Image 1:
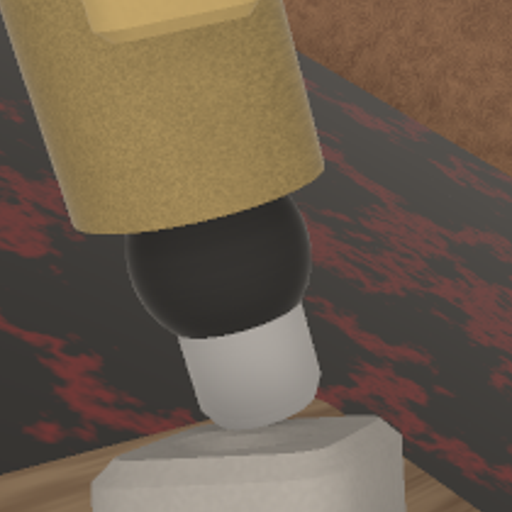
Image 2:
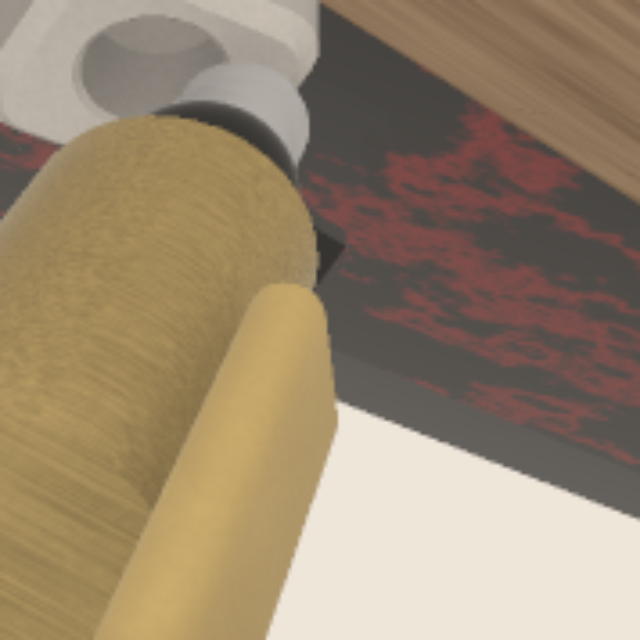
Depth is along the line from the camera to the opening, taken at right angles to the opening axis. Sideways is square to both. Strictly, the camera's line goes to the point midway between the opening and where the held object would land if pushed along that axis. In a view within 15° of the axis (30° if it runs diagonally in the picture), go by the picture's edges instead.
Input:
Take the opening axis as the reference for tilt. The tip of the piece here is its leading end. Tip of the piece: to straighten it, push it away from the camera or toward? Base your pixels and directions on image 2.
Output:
Toward
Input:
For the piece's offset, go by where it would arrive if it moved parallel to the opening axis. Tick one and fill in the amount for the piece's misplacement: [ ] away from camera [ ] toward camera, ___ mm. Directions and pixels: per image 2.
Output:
Away from camera, 3 mm
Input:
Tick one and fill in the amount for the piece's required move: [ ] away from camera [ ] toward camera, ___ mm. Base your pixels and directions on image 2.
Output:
Toward camera, 3 mm
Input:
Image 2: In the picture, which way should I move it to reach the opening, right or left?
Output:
left
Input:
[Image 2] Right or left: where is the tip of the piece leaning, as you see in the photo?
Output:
right
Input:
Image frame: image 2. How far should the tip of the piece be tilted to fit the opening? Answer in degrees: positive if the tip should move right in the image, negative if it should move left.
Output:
-15°
